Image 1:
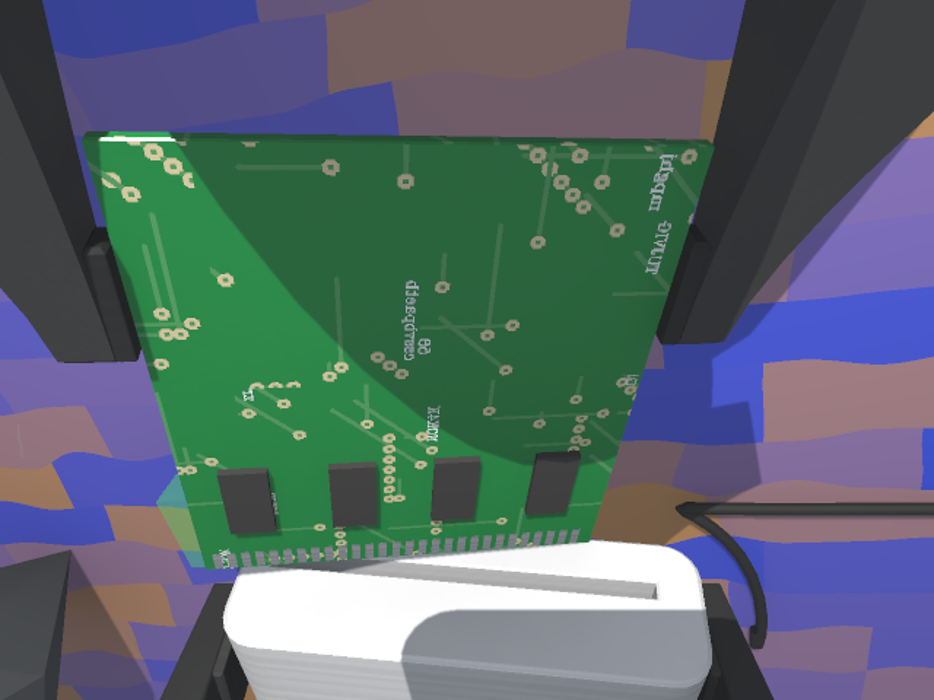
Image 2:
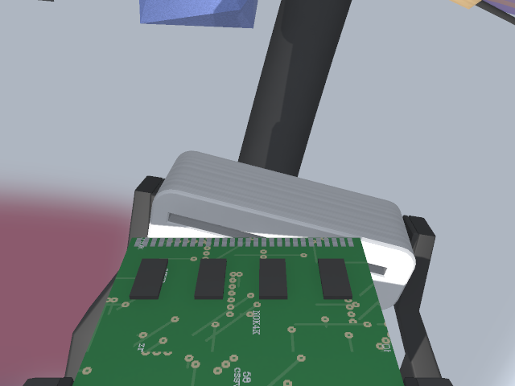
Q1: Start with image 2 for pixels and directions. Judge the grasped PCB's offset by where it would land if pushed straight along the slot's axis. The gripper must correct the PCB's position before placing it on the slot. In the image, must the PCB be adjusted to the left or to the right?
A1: To the right
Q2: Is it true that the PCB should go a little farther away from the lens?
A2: Yes
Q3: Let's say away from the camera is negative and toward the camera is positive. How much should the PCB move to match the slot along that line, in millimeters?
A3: -2 mm
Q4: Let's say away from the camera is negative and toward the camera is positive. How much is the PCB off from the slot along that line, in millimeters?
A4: +2 mm
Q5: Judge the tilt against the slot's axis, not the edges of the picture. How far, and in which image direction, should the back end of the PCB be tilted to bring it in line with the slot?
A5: 5.2° to the left
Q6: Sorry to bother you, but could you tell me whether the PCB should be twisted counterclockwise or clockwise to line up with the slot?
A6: Clockwise
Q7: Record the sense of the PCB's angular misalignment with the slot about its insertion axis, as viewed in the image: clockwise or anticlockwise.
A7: anticlockwise
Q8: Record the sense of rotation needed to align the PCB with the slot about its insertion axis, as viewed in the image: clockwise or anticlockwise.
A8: clockwise
